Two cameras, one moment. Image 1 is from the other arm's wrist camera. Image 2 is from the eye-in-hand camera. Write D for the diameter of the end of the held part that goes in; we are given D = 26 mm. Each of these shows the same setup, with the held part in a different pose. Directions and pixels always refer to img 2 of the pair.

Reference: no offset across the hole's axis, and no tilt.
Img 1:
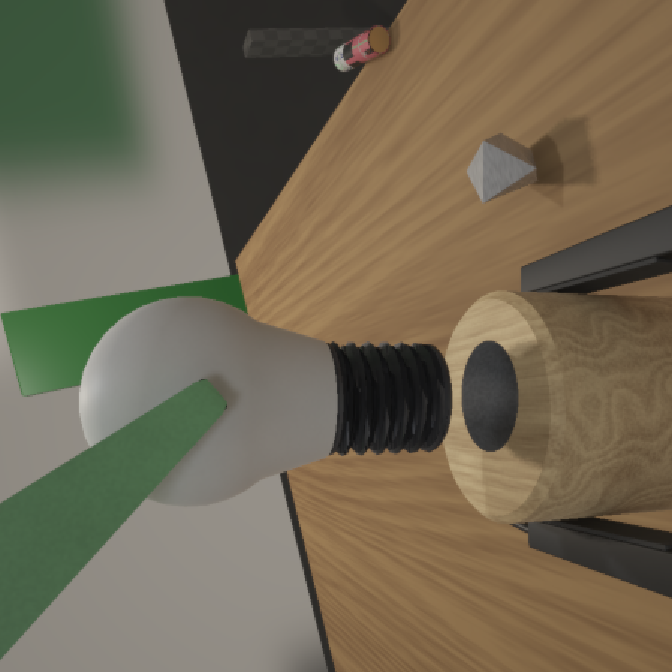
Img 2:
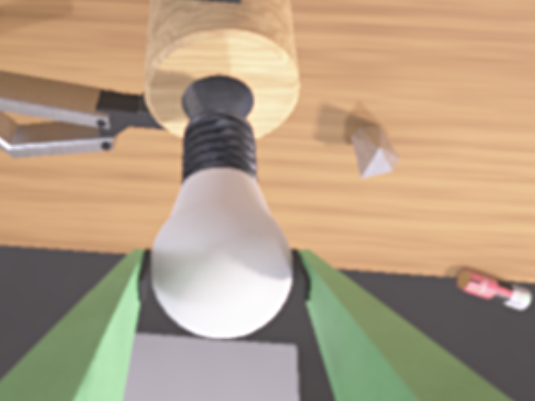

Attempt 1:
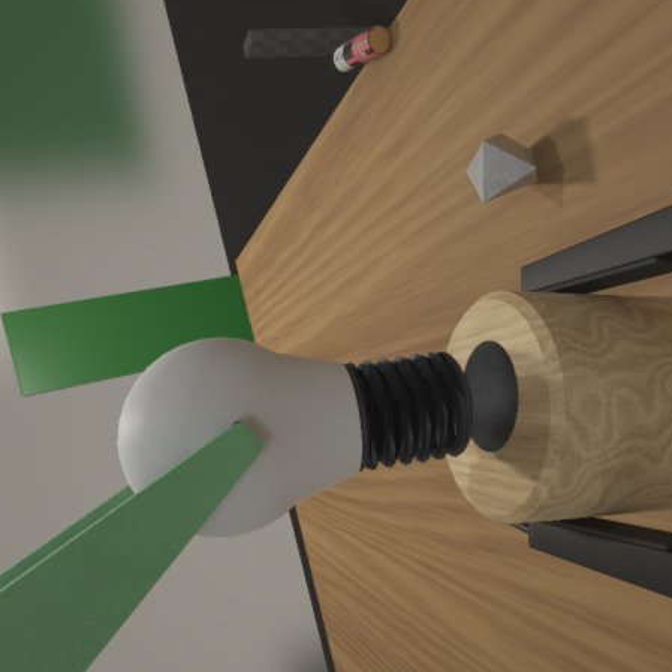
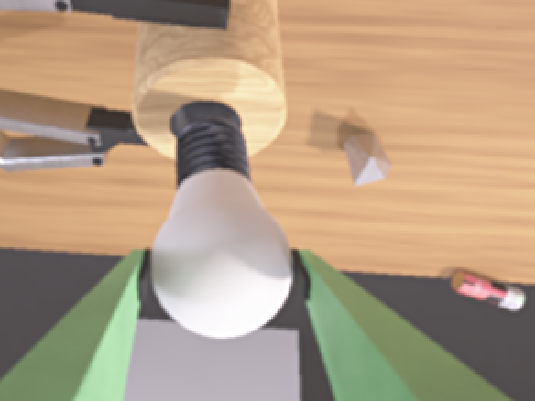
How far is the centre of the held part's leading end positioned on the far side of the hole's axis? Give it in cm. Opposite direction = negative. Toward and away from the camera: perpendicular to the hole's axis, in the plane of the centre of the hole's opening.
-0.1

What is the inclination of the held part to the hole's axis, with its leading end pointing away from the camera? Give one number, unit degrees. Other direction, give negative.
7

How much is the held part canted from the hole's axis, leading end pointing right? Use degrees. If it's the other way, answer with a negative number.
-3

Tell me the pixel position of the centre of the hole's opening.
(205, 125)

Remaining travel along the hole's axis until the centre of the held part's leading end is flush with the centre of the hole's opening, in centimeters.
0.9 cm

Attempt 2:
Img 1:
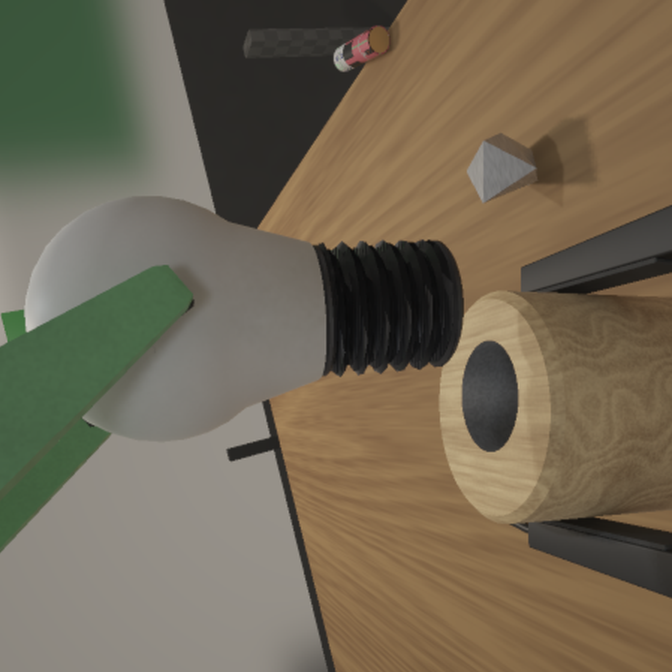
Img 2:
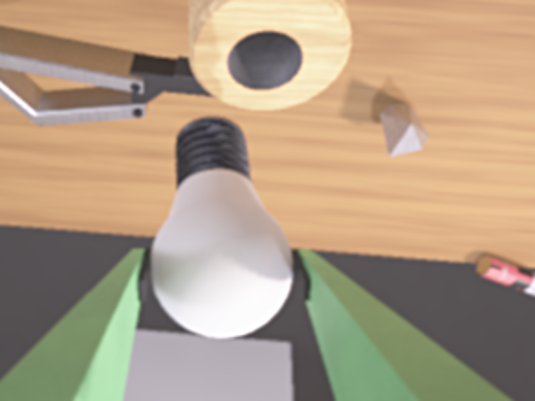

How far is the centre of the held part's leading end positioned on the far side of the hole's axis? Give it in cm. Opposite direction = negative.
1.6

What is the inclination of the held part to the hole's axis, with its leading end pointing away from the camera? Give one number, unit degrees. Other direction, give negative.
4

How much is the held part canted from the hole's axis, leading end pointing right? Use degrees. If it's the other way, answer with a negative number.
-3

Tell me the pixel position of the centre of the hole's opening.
(264, 62)

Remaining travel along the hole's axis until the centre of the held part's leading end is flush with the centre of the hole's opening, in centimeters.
2.1 cm
